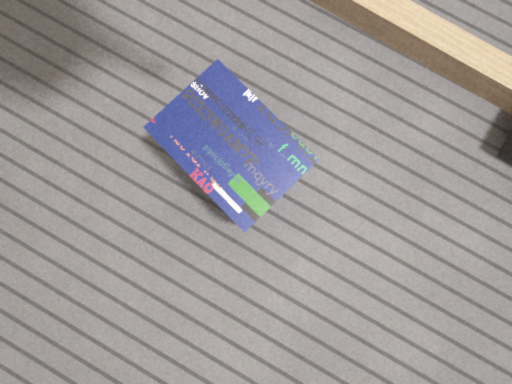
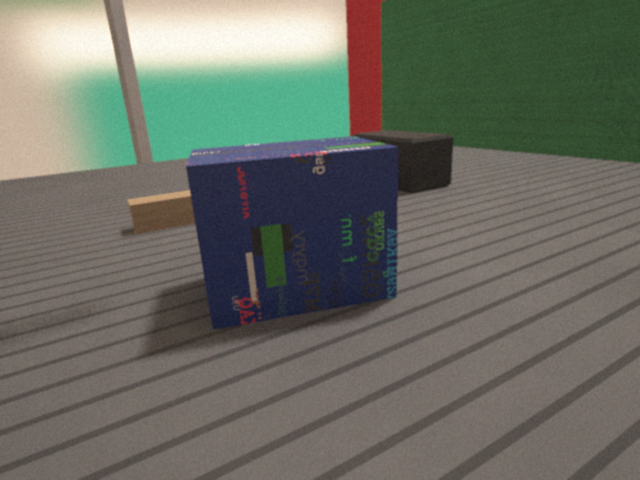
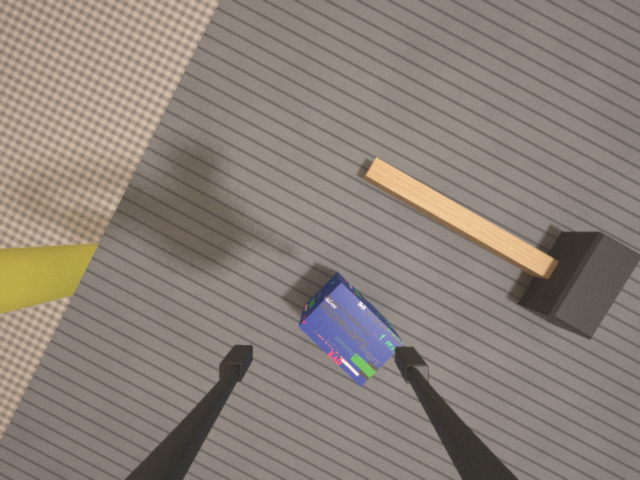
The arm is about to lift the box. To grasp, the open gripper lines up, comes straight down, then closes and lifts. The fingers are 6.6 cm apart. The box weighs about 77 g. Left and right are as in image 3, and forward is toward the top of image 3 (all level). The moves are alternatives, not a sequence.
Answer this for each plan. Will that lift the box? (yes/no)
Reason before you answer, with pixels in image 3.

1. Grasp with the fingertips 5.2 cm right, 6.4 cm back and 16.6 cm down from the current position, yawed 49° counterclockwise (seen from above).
Open fingertips: [351, 364] and [391, 319]
Their height above the table: 2.1 cm
Way in: clear.
The fingers overlap it by 4.6 cm from their tips.
Width at the pads: 5.6 cm
Once gripped, the pads press on it head-on.
Weight: about 77 g
Center of mass: [347, 322], 3.8 cm horizontally from the middle of where it's gripped
The pads can hold that.
Answer: yes

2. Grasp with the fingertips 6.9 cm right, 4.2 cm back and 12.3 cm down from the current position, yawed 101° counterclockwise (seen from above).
Open fingertips: [392, 303] and [404, 372]
Their height above the table: 6.4 cm
Way in: clear.
The fingers overlap it by 0.2 cm from their tips.
They meet a corner or a slope.
That's too steep for friction to hold.
Answer: no

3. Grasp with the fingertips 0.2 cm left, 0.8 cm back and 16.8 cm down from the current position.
Open fingertips: [291, 290] and [351, 290]
Their height above the table: 1.9 cm
Way in: a finger hits the box at [358, 305].
Answer: no
